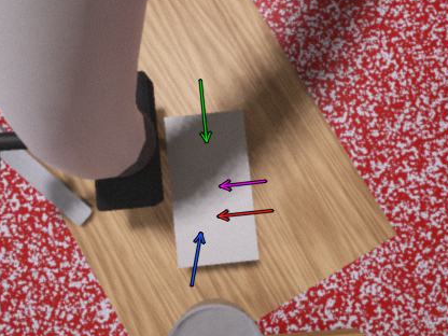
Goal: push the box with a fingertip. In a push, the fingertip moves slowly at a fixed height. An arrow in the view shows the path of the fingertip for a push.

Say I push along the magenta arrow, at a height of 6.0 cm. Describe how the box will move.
It slides along with almost no turn.
